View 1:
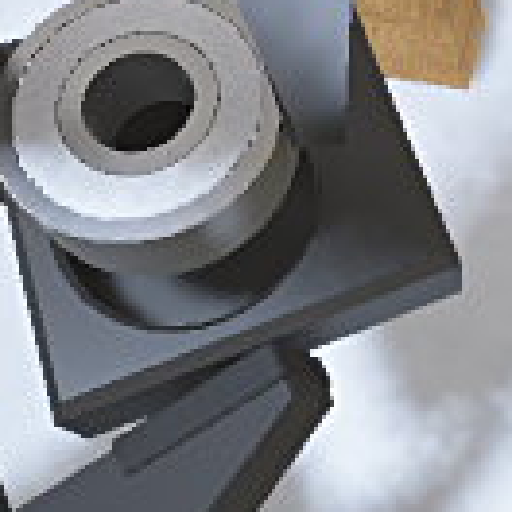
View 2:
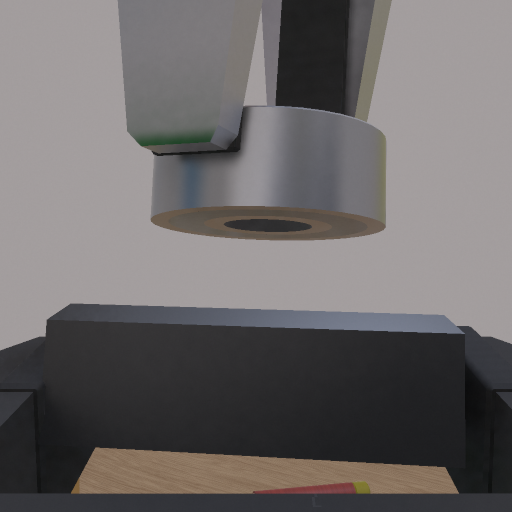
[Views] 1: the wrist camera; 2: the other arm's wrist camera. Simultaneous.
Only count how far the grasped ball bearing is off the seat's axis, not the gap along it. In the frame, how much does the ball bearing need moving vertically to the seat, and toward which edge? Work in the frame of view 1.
2.2 mm, toward the bottom edge
